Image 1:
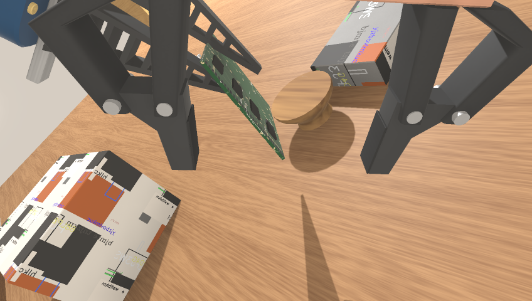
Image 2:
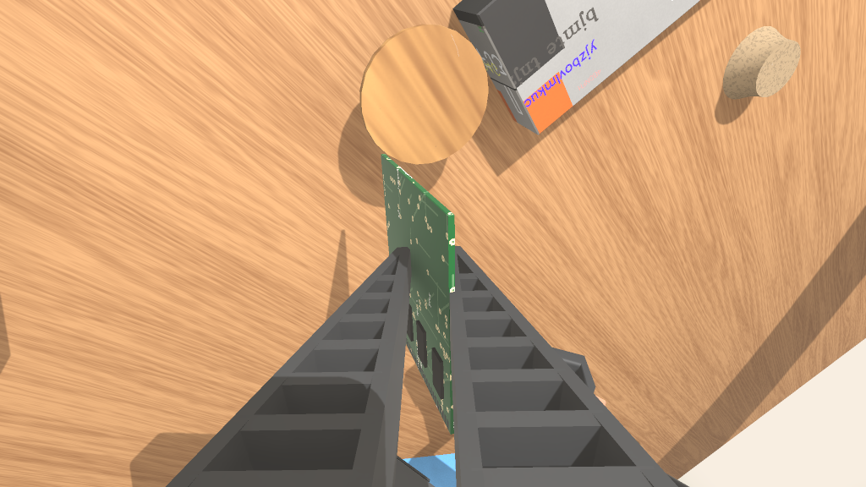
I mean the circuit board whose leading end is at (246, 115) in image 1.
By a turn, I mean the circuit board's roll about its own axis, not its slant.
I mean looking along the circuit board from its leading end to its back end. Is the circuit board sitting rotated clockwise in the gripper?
Yes

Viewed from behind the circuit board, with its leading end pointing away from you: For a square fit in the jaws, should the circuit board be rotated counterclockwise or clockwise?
Clockwise

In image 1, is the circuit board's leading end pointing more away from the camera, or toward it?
Toward

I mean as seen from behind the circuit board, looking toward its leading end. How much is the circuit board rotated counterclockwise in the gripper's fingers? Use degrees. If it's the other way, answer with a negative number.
21.1

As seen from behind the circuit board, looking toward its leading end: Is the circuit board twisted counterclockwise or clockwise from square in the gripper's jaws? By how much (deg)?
Counterclockwise, 21.1 degrees
